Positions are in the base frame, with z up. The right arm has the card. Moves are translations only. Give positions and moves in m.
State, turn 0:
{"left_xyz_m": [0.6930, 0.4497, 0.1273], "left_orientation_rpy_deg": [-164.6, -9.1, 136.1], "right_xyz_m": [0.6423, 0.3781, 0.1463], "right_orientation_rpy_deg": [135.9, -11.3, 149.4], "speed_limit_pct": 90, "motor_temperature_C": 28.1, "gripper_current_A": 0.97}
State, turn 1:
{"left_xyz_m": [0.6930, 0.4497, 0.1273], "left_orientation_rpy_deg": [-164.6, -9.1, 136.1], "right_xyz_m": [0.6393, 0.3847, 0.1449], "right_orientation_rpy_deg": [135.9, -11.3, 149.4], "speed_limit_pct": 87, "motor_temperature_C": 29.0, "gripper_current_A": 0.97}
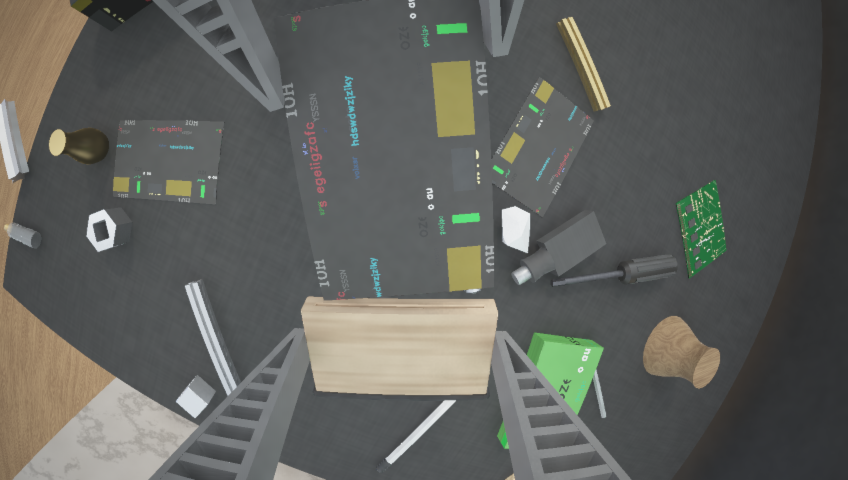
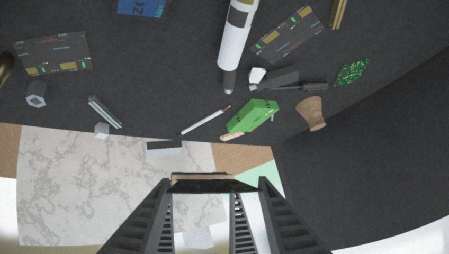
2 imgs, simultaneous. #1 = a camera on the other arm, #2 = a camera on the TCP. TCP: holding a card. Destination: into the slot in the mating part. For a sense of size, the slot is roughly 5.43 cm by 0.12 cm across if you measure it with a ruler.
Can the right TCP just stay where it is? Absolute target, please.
[0.6393, 0.3847, 0.1449]
